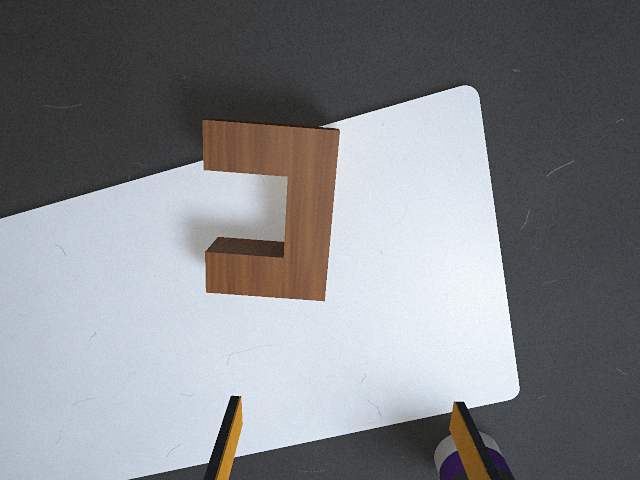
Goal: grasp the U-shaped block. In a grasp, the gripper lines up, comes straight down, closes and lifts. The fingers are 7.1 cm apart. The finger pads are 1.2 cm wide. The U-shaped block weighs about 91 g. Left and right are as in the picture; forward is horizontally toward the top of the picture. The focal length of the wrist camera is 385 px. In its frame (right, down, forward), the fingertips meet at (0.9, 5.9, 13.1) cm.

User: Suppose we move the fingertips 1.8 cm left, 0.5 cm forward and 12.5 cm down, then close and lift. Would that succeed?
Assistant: No.

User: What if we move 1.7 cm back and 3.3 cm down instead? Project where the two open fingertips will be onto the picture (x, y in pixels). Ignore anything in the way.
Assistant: (260, 385) and (423, 389)

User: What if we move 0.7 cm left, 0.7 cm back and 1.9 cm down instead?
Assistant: (236, 390) and (417, 395)
